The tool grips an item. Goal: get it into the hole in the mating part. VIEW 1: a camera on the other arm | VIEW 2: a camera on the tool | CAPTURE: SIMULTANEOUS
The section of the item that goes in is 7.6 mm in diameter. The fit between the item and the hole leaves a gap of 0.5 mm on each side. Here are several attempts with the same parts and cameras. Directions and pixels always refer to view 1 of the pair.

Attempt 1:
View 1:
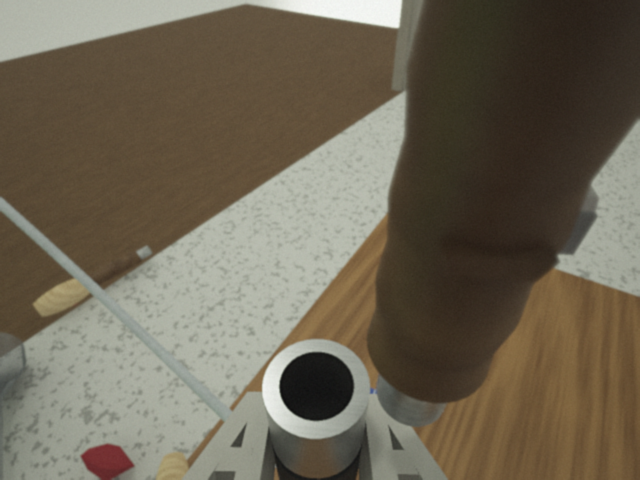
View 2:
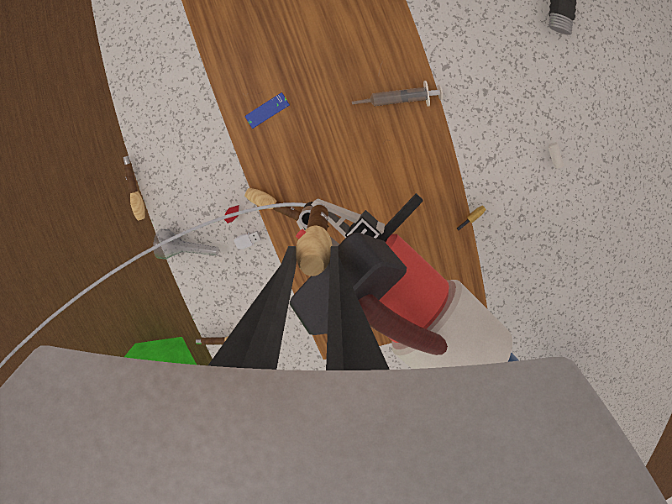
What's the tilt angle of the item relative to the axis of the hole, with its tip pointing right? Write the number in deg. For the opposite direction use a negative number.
-1
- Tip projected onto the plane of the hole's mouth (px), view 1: [409, 396]

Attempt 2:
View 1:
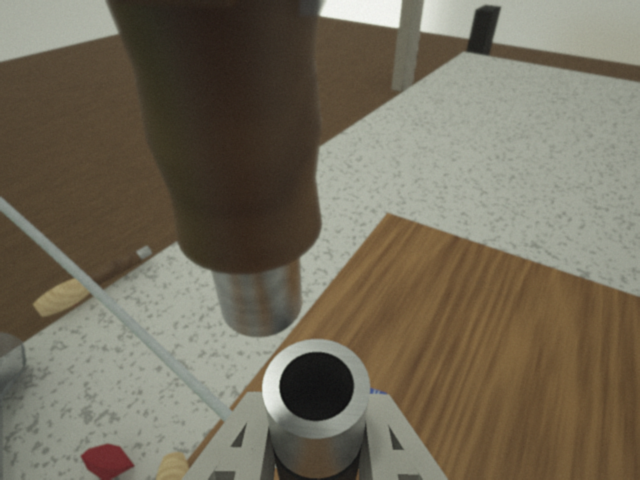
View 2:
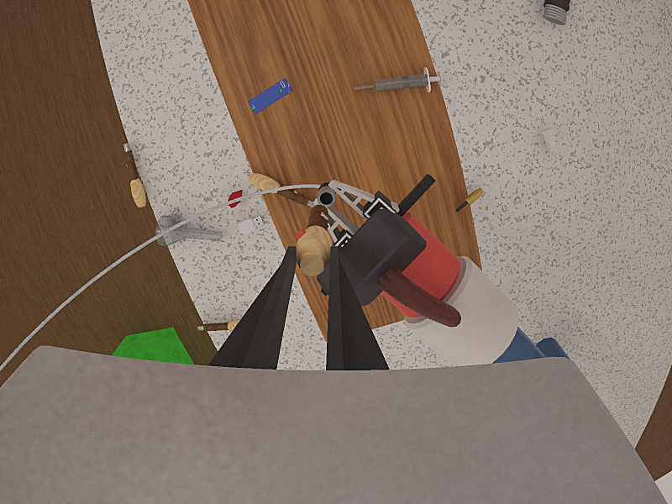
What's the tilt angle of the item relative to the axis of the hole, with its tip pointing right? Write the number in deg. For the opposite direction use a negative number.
0
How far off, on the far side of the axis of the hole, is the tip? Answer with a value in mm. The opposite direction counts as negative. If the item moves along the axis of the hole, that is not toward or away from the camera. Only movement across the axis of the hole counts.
1
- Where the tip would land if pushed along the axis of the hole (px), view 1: [273, 378]

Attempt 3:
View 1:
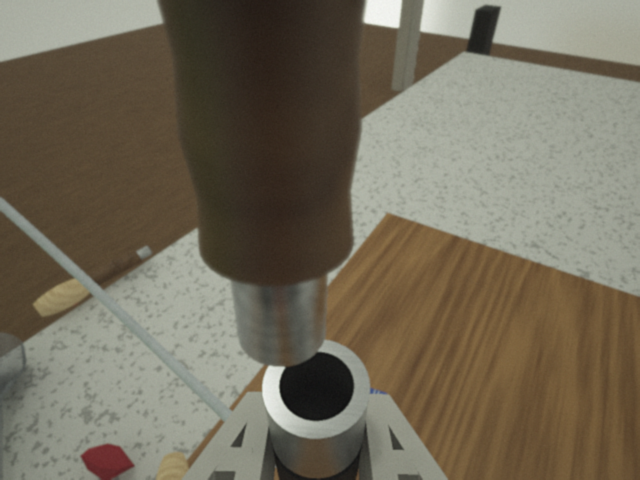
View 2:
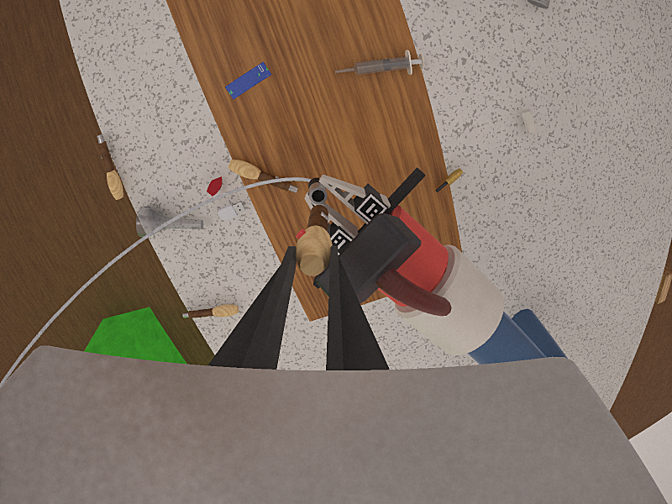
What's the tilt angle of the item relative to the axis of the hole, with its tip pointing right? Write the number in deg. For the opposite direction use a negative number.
-1
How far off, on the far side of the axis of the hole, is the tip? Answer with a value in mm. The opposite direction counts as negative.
-3
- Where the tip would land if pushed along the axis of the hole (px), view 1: [290, 408]

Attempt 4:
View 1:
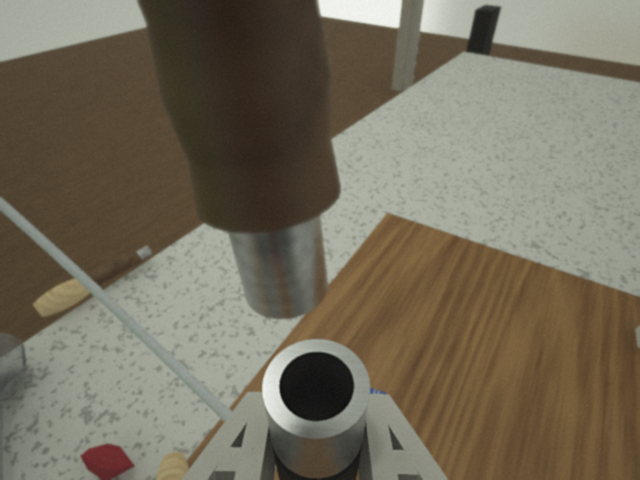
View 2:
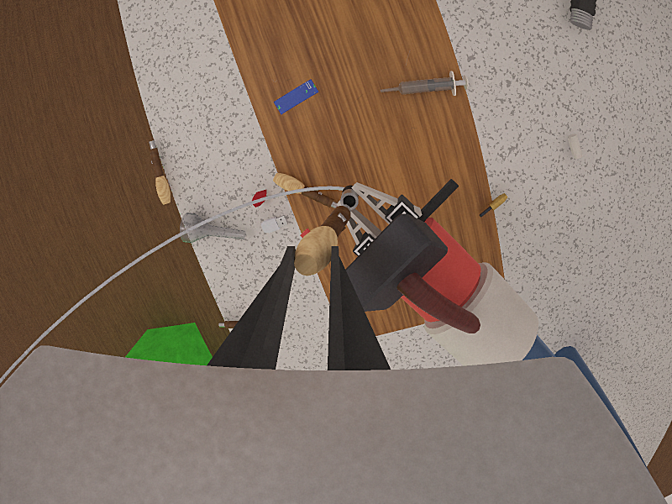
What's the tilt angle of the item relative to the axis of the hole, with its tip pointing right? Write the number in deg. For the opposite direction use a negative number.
5
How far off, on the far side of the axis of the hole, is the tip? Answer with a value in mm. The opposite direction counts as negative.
1
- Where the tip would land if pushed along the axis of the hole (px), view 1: [294, 378]

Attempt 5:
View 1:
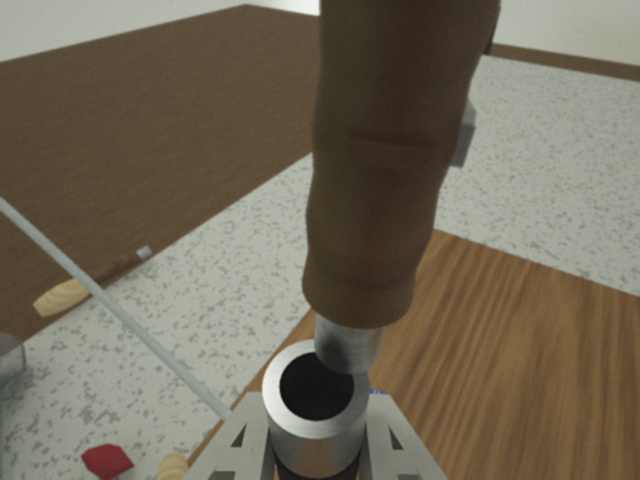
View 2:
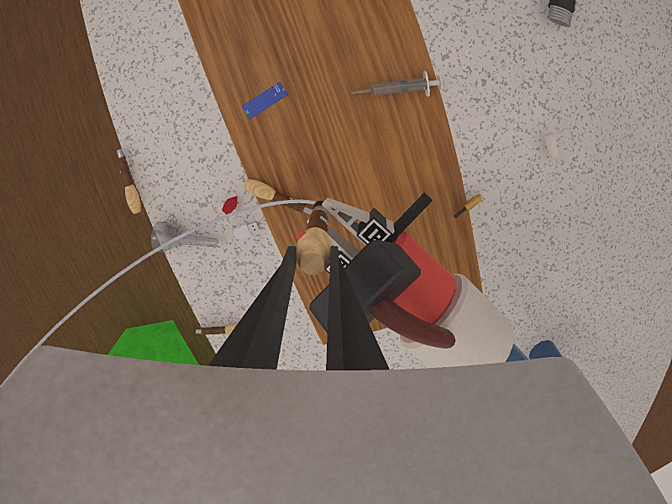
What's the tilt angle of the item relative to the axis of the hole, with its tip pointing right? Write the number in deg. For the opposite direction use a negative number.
-4
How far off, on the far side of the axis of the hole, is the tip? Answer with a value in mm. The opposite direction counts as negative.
3
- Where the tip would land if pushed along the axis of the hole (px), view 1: [345, 359]

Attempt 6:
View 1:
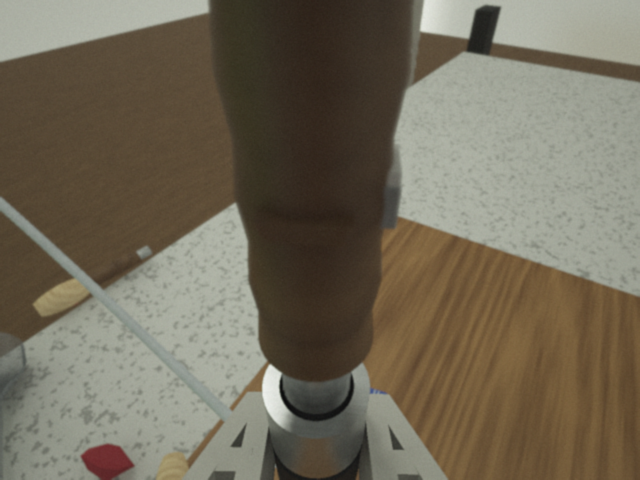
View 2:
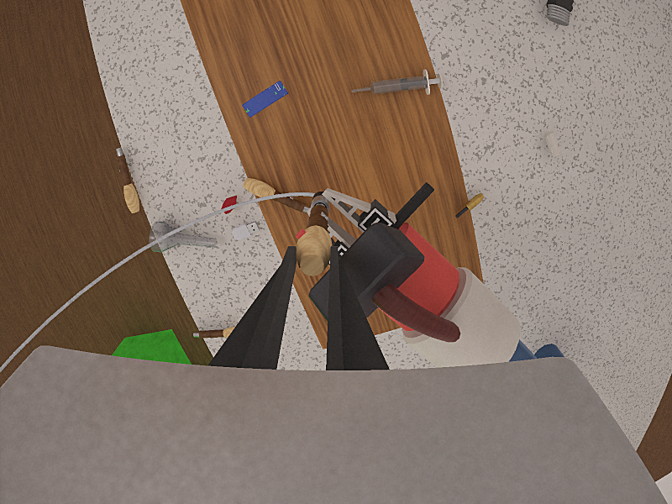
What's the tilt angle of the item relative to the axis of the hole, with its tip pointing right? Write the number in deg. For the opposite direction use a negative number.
0
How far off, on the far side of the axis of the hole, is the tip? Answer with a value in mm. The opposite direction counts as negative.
0
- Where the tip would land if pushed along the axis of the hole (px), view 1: [316, 383]
